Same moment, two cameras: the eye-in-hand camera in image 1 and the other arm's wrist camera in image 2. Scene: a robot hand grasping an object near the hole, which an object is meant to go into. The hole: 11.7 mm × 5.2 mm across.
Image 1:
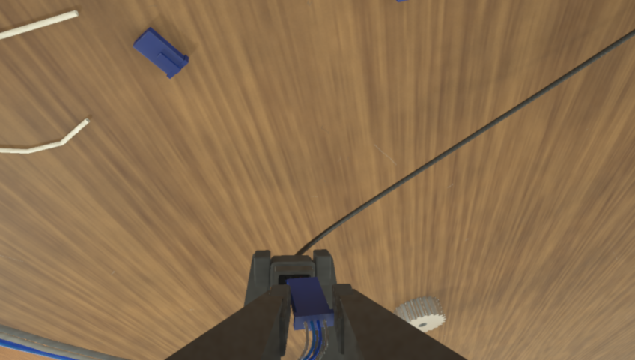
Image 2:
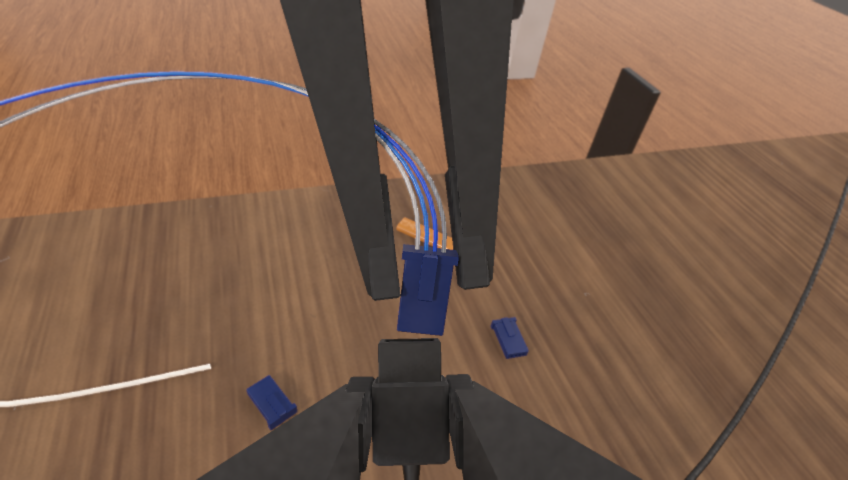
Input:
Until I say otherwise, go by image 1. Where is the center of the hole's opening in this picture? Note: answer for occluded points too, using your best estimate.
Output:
(294, 281)

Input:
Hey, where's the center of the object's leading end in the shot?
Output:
(301, 282)

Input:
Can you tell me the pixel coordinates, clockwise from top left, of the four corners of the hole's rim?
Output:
(278, 274), (310, 273), (310, 288), (278, 289)

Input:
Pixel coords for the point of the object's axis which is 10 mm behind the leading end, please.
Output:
(307, 300)

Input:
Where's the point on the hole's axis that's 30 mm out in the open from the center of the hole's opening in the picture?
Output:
(300, 305)

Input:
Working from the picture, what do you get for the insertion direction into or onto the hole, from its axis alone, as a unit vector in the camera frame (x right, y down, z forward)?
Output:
[-0.12, 0.04, 0.99]

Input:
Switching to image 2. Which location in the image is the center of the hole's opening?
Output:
(409, 340)

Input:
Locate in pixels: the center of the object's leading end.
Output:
(419, 329)

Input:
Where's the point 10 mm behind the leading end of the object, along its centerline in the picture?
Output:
(425, 291)

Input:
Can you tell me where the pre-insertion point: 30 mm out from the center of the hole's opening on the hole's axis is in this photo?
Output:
(407, 214)

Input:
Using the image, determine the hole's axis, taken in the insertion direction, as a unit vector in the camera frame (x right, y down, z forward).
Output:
[0.02, 1.00, -0.09]

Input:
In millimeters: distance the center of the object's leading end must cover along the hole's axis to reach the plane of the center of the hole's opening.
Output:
2.4 mm

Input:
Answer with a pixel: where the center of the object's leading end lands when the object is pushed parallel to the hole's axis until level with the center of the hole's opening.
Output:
(420, 339)

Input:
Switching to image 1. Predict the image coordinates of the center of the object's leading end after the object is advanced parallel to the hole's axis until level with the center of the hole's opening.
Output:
(301, 281)

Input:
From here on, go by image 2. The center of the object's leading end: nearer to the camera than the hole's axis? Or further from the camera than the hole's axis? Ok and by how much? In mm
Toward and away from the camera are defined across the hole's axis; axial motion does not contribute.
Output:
0.1 mm further

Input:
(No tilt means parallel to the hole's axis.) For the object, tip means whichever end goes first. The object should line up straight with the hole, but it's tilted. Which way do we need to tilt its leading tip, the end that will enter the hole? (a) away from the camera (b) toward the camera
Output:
b

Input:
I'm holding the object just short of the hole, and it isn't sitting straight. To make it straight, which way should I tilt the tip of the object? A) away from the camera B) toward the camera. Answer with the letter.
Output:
B

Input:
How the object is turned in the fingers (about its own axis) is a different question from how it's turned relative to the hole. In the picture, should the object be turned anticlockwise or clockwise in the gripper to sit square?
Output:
anticlockwise

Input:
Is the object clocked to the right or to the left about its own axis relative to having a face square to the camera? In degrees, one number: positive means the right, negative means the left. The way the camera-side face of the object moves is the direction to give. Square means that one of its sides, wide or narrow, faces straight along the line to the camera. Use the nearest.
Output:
+4

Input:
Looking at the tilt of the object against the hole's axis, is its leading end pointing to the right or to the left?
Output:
left

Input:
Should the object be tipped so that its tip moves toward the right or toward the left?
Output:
Its tip should move toward the right.
